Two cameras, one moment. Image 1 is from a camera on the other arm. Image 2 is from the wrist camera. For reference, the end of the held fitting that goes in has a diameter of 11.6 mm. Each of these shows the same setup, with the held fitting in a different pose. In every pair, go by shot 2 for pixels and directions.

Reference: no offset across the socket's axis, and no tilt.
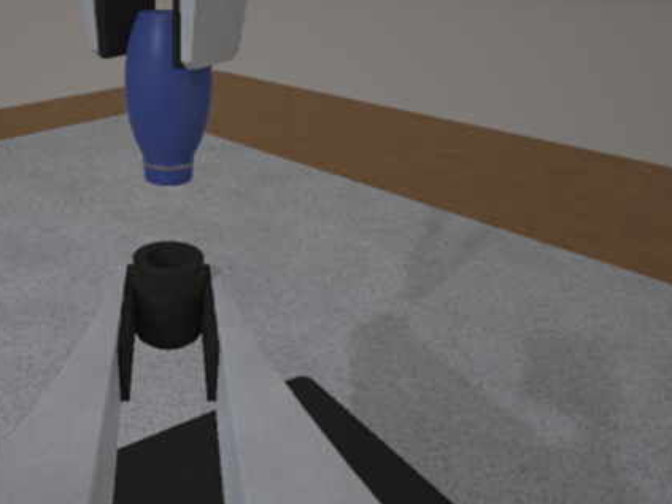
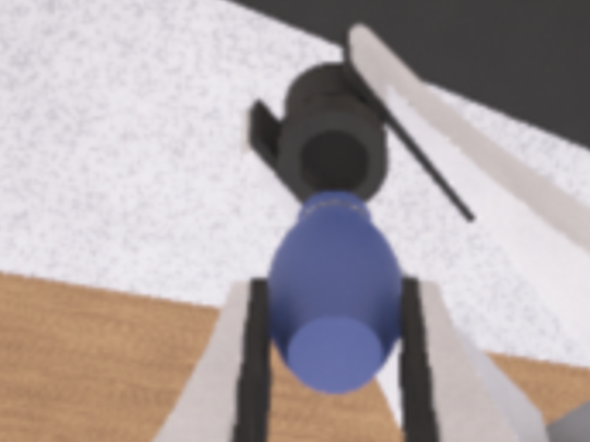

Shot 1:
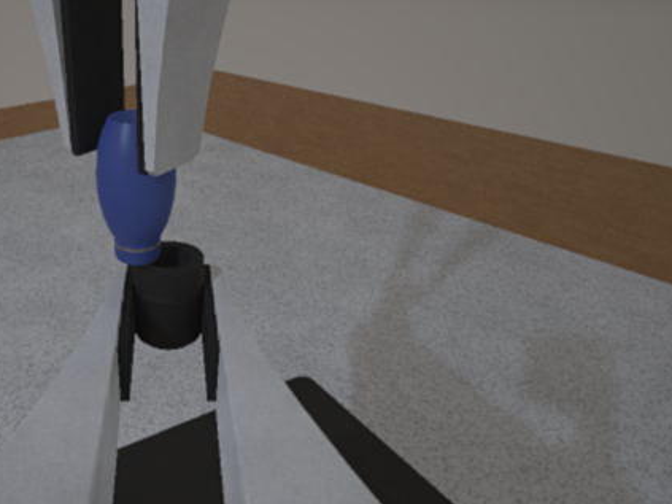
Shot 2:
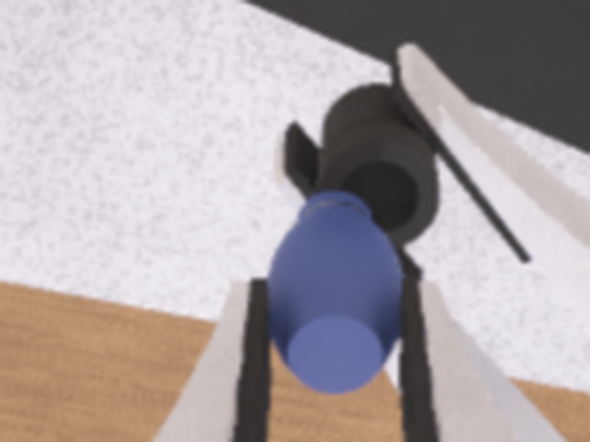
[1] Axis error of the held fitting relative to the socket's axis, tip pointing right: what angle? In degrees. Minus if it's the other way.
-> -1
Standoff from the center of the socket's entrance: 0.3 mm

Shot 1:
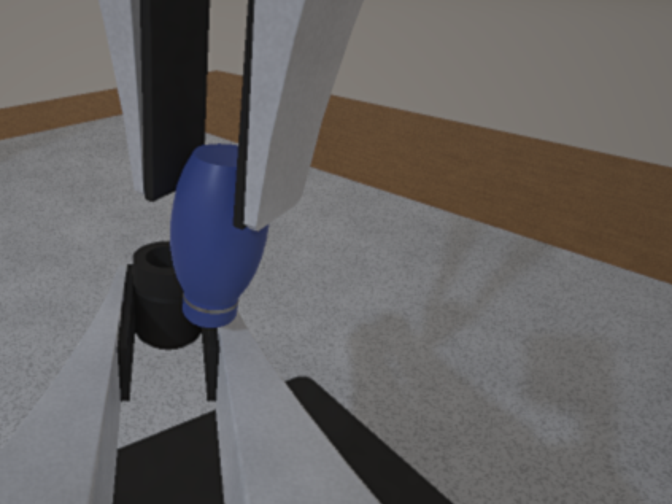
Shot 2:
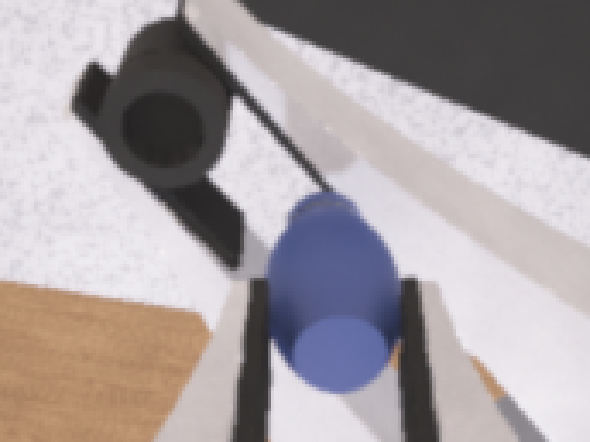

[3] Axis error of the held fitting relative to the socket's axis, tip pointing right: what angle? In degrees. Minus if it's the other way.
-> -3
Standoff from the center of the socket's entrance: 0.5 mm

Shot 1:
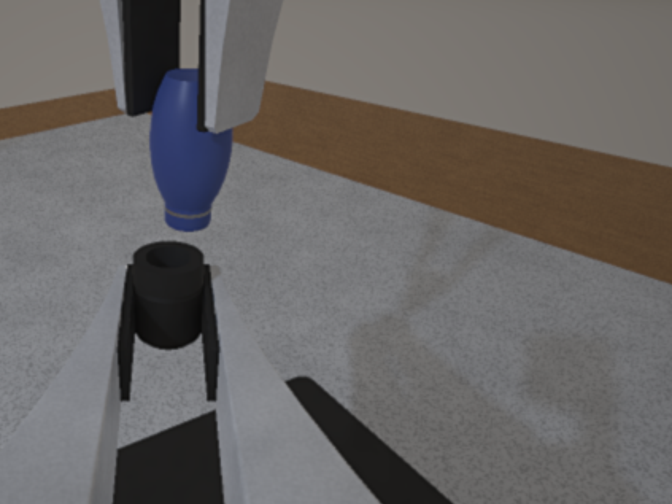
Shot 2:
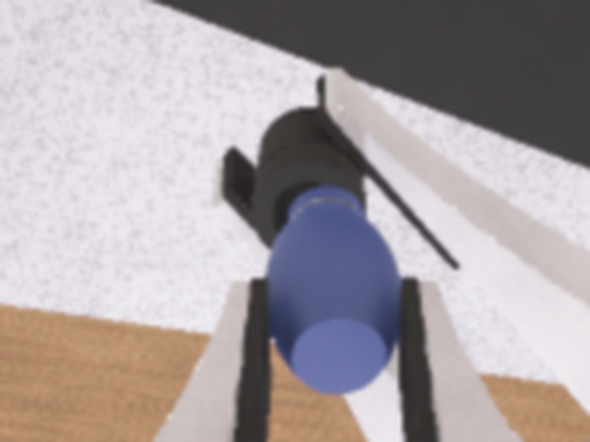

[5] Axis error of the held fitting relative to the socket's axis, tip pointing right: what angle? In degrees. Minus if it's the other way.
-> -3
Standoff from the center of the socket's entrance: 9.2 mm

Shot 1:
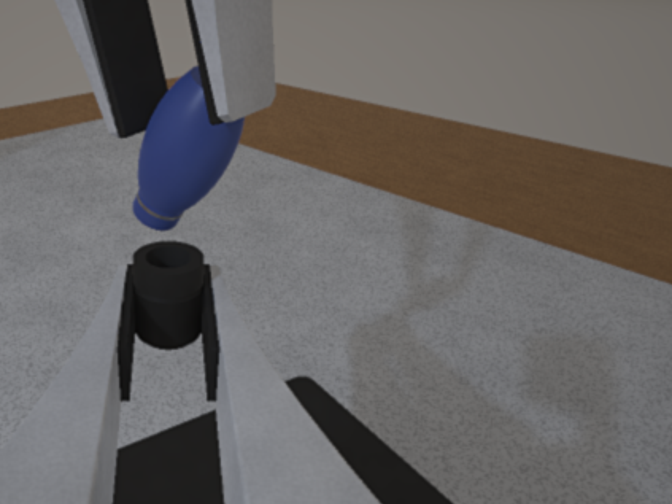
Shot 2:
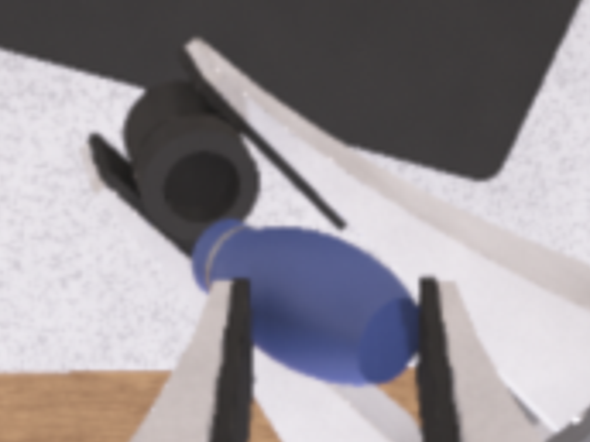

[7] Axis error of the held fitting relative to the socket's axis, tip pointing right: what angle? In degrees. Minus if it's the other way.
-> -26
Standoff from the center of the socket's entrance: 13.4 mm
